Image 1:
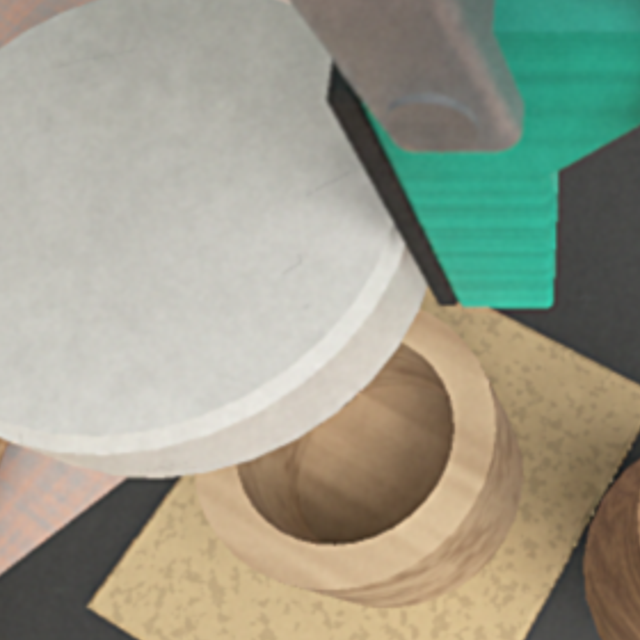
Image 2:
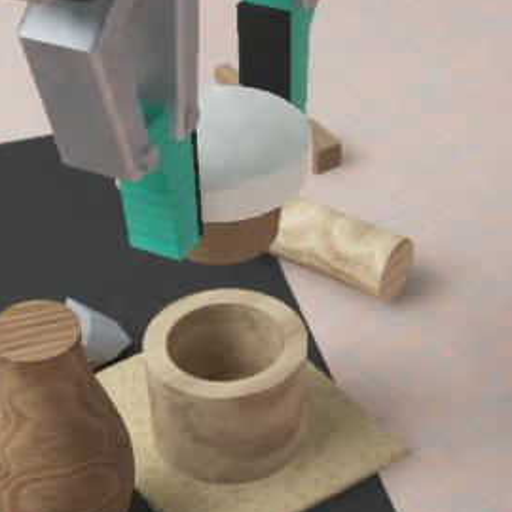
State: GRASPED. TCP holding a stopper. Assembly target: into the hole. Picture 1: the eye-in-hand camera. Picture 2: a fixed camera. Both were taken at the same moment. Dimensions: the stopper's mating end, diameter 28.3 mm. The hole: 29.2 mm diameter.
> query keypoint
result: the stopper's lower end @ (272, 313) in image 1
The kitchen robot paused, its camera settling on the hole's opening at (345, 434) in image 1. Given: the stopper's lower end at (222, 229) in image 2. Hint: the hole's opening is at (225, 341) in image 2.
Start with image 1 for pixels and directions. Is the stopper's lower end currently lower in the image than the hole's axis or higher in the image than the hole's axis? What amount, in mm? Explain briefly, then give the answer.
Leading end at (272, 313), hole at (345, 434)
Gap along the axis ≈ 36.7 mm
Pushed straight in, it lands at (374, 414)
Its miss has a component of 20.5 px up in the image
Scale that way ≈ 7.26 px/mm
Offset = 20.5 / 7.26 = 2.8 mm
=> Higher, 2.8 mm
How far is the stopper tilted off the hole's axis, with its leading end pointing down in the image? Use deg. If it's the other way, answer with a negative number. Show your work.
Leading end at (272, 313)
20 mm back along its center line: (178, 220)
If it were straight, that would be at (178, 220)
The difference has a component of 0.0 px up in the image
At about 11.51 px/mm, that's 0.0 / 11.51 = 0.0 mm
Its back end leans asin(0.0 / 20) = 0° that way
=> 0
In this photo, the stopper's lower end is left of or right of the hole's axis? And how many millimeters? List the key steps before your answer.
Leading end at (272, 313), hole at (345, 434)
Gap along the axis ≈ 36.7 mm
Pushed straight in, it lands at (374, 414)
Its miss has a component of 26.1 px right
Scale that way ≈ 7.42 px/mm
Offset = 26.1 / 7.42 = 3.5 mm
=> Right, 3.5 mm
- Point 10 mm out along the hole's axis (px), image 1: (321, 414)
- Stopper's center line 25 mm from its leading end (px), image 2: (216, 133)
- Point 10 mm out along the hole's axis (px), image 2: (223, 309)
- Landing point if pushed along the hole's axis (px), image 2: (228, 353)
